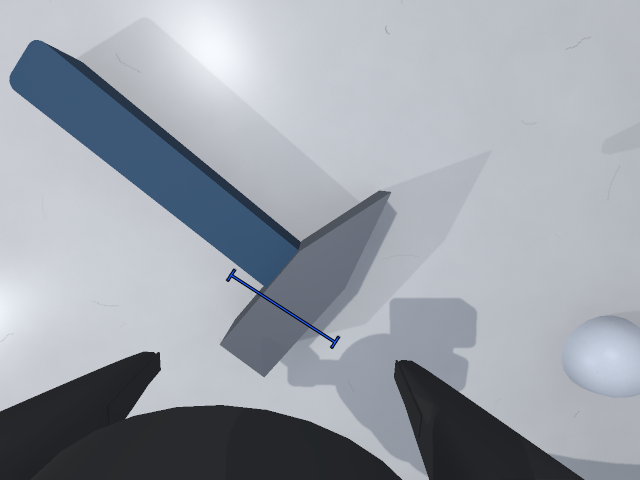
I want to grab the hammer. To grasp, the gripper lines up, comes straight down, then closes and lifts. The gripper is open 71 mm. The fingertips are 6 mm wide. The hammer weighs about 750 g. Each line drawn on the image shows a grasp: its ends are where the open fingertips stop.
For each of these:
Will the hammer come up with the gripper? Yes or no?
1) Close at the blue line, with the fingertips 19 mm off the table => Yes
